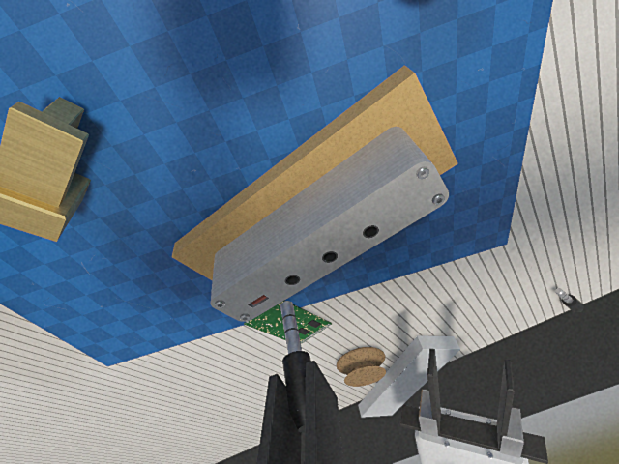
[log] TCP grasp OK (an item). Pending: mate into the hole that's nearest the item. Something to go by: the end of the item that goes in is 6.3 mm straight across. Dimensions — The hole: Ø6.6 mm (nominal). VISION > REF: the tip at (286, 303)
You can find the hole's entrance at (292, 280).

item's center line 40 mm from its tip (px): (300, 380)
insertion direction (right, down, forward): [-0.15, -0.66, 0.74]
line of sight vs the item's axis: 53°
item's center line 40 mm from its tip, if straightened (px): (295, 382)
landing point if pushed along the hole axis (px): (283, 282)
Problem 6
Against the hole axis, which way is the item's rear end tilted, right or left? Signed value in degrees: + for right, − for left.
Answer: 3
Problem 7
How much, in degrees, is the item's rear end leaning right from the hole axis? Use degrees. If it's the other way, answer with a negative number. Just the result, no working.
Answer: 3
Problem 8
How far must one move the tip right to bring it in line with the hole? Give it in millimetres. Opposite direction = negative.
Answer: 4.7
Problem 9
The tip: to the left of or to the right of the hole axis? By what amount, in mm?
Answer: left, 4.7 mm
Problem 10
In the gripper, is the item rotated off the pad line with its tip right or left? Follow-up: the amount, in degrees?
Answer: left, 3°
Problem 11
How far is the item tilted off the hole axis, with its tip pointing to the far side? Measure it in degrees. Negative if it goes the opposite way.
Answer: 1
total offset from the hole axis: 4.8 mm
